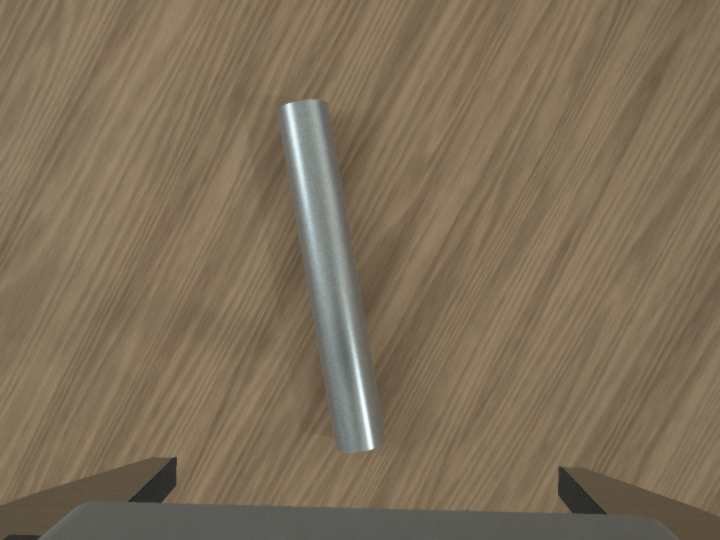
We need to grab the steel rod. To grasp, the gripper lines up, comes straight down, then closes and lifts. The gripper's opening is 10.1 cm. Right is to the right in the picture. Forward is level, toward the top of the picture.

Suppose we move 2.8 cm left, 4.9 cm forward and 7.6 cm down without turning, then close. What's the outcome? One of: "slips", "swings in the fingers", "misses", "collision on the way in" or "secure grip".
secure grip
